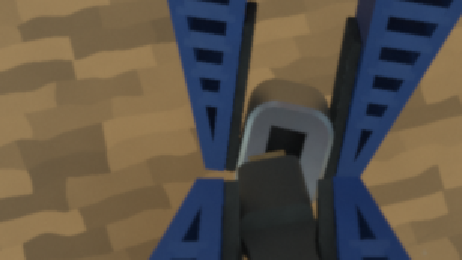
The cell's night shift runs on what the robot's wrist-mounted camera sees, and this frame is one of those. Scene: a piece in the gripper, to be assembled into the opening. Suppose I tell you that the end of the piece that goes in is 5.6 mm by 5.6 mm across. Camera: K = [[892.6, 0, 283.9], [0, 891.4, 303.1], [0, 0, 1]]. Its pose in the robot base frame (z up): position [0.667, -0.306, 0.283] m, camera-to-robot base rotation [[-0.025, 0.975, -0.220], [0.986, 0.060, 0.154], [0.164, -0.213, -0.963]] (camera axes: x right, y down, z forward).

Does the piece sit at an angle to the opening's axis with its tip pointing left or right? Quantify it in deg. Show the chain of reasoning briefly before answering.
Tip at (269, 169)
30 mm back along its center line: (282, 250)
If it were straight, that would be at (268, 253)
The difference has a component of 14.7 px right
At about 8.0 px/mm, that's 14.7 / 8.0 = 1.8 mm
Its rear end leans asin(1.8 / 30) = 3° that way, so its tip points left
Final answer: left, 3°

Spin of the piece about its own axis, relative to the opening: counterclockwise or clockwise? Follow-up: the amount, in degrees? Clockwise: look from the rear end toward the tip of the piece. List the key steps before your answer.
Across its tip, its midline runs from (251, 172) to (286, 166)
Matched to the opening, that would run from (251, 166) to (286, 173)
So it's rolled about 23° counterclockwise
Final answer: counterclockwise, 23°

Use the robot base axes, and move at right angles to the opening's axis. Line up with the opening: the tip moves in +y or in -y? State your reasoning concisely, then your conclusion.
Move right ≈ 2.7 mm, along [-0.04, 0.99, 0.16]
Move away from the camera ≈ 3.8 mm, along [0.75, 0.13, -0.65]
y: 2.7 × 0.99 + 3.8 × 0.13 = 3.2 mm
Final answer: +y

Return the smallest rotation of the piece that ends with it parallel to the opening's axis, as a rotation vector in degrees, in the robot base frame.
[3, 1, -2]

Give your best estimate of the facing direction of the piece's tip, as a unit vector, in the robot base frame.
[-0.65, 0.04, -0.76]

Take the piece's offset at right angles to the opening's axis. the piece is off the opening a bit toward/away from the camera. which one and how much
toward, 3.8 mm

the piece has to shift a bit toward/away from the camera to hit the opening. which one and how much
away, 3.8 mm
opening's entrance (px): (285, 146)
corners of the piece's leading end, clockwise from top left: (248, 155), (284, 149), (289, 183), (254, 189)
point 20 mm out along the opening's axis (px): (286, 187)
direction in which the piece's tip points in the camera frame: [-0.07, -0.47, 0.88]
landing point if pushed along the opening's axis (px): (269, 126)
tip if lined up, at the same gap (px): (286, 192)
